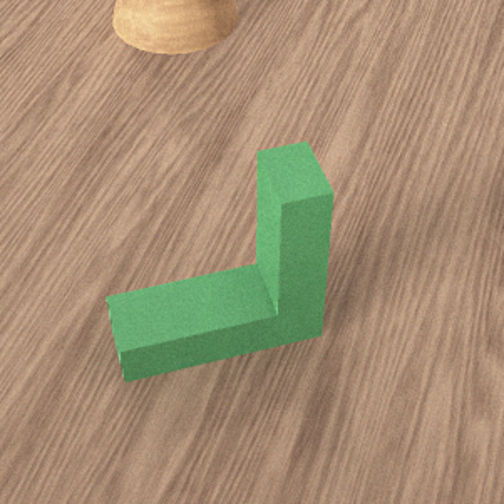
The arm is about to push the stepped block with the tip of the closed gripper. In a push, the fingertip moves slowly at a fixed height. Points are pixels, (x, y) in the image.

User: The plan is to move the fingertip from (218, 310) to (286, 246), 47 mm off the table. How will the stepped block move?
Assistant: It slides, and turns counterclockwise by about 20° (seen from above).
